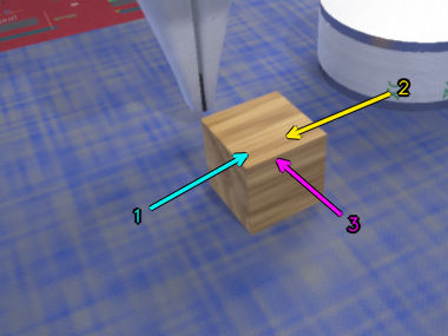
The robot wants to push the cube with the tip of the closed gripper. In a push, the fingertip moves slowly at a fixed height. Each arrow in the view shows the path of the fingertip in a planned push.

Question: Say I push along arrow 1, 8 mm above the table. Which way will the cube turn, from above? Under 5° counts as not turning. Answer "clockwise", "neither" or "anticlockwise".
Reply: clockwise
